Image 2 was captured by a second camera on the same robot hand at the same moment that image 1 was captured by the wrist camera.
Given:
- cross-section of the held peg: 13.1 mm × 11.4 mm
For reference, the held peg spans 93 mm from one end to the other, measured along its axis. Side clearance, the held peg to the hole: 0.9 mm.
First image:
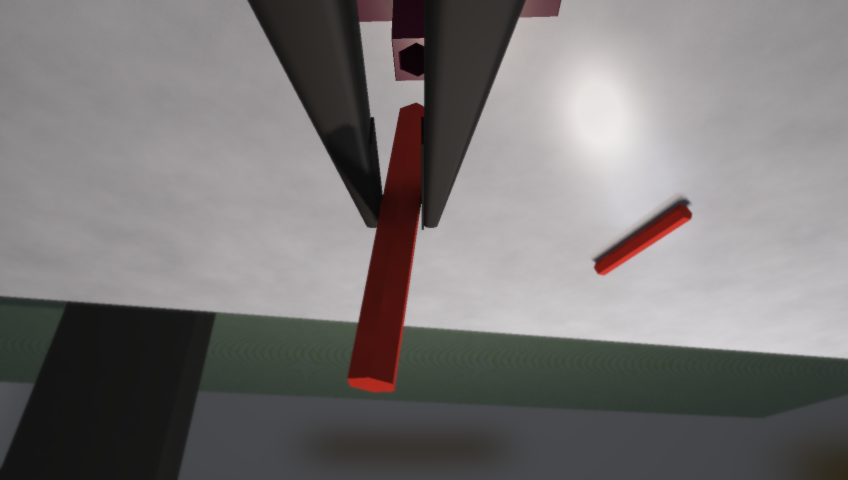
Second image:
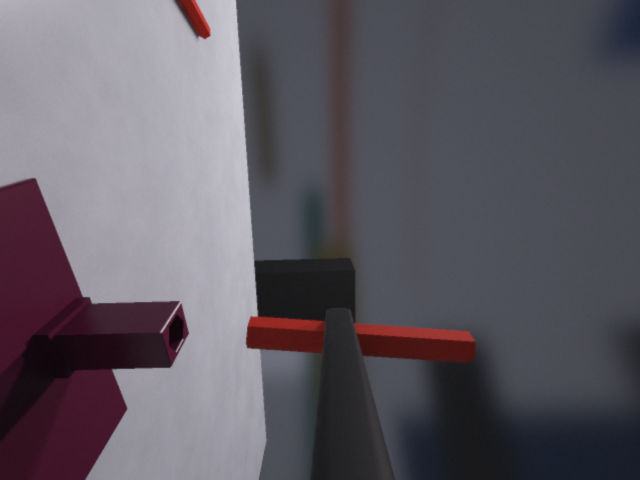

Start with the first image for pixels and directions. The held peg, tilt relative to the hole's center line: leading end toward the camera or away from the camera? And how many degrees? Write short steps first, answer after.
Leading end at [416, 116]
50 mm back along its center line: [395, 238]
If it were straight, that would be at [415, 239]
The difference has a component of 0.2 px toward the camera
At about 1.76 px/mm, that's 0.2 / 1.76 = 0.1 mm
Its tail end leans asin(0.1 / 50) = 0° that way
So: 0°

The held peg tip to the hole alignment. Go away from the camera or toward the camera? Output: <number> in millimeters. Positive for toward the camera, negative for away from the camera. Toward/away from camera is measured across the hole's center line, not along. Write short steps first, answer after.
The first image: leading end at [416, 116], hole at [417, 60]
The second image: leading end at [248, 332], hole at [176, 332]
Let g be the gap along the axis, d the offset away from the first image's camera, and s the offset to the right in the first image
s ≈ 0.0 mm
In the first image it looks 18.4 mm out along the axis: 0.63 g + 0.78 d = 18.4
In the second image it looks 27.5 mm out along the axis: 0.92 g + 0.32 d - 0.24 s = 27.5
Solving: g = 30.2 mm, d = -0.8 mm
So: -0.8

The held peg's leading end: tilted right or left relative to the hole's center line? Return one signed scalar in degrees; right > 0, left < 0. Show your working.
Leading end at [416, 116]
50 mm back along its center line: [395, 238]
If it were straight, that would be at [415, 239]
The difference has a component of 19.4 px left
At about 3.38 px/mm, that's 19.4 / 3.38 = 5.7 mm
Its tail end leans asin(5.7 / 50) = 7° that way, so its leading end points right
So: 7

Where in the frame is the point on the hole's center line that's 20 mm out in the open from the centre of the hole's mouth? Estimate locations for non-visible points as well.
[416, 97]

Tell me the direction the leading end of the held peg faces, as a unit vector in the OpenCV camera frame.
[0.11, -0.85, 0.52]

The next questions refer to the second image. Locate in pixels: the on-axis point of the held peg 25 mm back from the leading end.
[308, 336]

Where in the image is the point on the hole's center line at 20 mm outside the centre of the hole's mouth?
[224, 331]

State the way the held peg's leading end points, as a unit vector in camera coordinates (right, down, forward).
[-1.00, -0.08, -0.04]

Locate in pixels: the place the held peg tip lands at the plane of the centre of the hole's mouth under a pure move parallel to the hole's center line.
[175, 334]

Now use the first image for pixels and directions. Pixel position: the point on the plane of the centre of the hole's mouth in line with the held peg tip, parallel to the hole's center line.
[417, 58]
